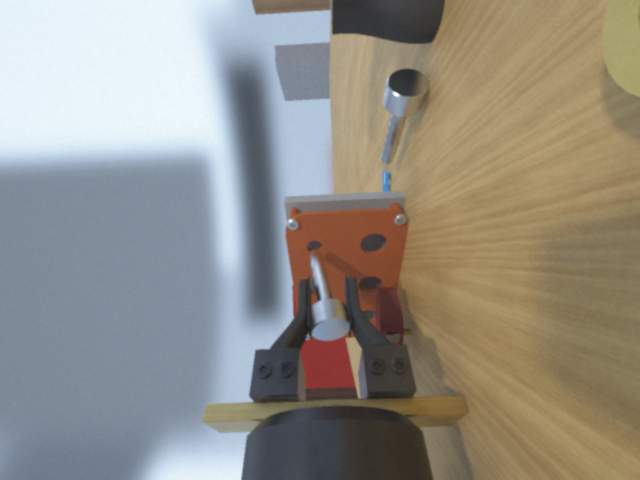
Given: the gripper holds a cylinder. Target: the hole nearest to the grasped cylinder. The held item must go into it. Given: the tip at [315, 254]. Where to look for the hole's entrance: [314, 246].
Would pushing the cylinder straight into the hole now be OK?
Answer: No. Tilt the cylinder's back end 9° to the left, pivoting on its tip. Then slide it straight in.

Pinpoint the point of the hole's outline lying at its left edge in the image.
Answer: [306, 246]

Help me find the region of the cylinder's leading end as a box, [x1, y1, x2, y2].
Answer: [308, 249, 321, 259]

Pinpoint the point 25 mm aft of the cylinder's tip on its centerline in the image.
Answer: [322, 287]

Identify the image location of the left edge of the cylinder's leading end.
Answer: [308, 254]

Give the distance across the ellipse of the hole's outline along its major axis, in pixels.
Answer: 16

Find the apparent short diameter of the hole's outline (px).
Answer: 12

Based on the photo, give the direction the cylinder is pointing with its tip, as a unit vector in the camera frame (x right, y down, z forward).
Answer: [-0.16, -0.63, 0.76]

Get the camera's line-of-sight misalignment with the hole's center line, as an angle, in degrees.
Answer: 40

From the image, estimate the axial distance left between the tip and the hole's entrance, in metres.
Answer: 0.007

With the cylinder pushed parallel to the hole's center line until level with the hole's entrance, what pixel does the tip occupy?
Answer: [315, 246]

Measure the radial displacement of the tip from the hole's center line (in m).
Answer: 0.000
